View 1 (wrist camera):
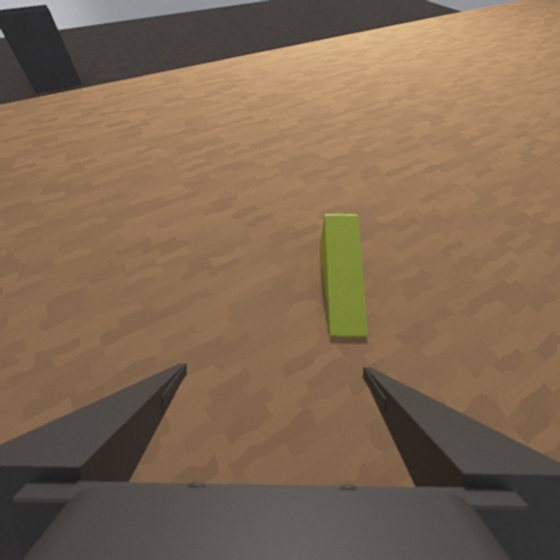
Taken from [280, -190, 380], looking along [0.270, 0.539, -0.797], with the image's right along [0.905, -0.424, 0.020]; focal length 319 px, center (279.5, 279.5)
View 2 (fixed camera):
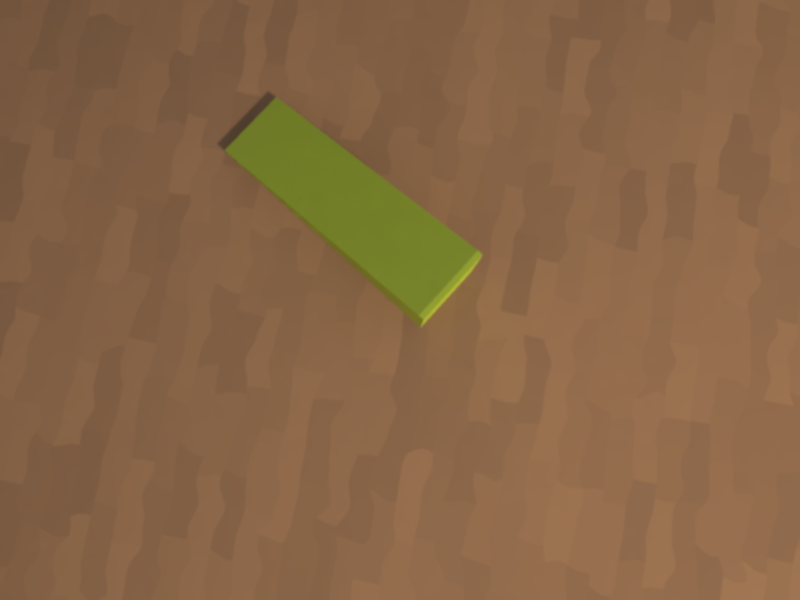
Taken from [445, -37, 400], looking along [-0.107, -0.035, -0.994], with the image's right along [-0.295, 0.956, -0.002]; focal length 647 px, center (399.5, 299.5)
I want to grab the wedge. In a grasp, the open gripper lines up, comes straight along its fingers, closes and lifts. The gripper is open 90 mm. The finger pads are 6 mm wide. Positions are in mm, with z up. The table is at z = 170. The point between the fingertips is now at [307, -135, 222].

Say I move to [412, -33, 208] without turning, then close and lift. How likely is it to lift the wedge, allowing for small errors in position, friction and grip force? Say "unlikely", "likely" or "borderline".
unlikely

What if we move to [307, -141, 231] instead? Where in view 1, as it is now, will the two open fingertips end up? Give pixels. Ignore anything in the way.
[185, 371] and [373, 374]

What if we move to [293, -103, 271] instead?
[110, 273] and [320, 278]

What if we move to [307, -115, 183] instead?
[191, 365] and [331, 368]
